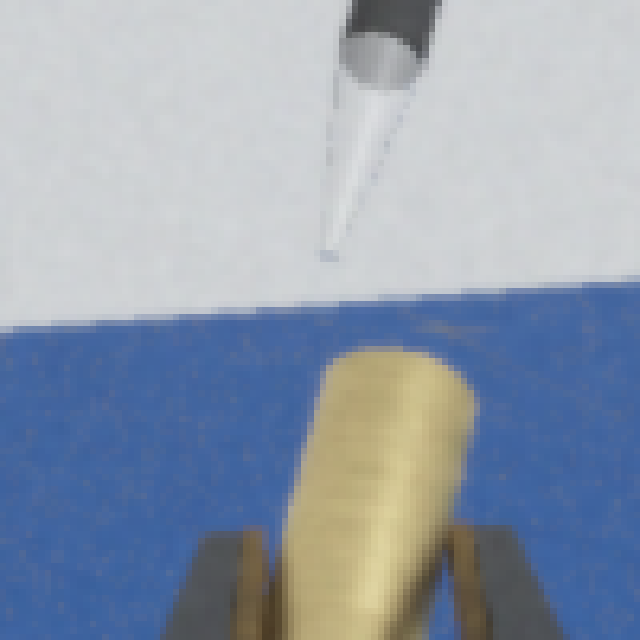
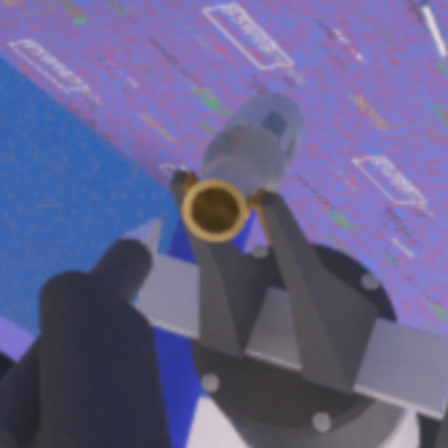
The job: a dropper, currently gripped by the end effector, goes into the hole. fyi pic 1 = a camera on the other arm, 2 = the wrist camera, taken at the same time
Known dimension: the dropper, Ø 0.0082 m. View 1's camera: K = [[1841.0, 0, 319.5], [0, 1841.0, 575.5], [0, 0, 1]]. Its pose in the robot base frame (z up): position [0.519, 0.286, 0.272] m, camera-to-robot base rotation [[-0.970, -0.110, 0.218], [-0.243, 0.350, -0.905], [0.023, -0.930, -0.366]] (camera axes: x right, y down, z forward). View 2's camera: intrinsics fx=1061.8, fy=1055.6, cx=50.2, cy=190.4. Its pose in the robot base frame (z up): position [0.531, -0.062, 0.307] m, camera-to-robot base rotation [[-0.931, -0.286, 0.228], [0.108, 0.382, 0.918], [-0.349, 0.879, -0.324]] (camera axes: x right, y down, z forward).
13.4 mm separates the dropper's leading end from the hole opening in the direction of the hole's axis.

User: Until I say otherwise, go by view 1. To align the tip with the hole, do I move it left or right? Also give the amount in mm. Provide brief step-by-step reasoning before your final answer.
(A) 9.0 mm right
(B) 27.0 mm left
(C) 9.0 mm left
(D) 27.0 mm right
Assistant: Tip at [326, 256], hole at [399, 398]
Gap along the axis ≈ 13.4 mm
Pushed straight in, it lands at [293, 376]
Its miss has a component of 107.8 px left
Scale that way ≈ 11.95 px/mm
Offset = 107.8 / 11.95 = 9.0 mm
Answer: A
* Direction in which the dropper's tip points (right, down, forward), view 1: [-0.21, 0.85, -0.47]
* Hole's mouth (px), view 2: [214, 210]
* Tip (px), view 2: [157, 221]
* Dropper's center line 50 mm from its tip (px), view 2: [89, 315]
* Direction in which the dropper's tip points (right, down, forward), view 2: [0.29, -0.25, 0.92]
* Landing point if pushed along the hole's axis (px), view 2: [170, 205]
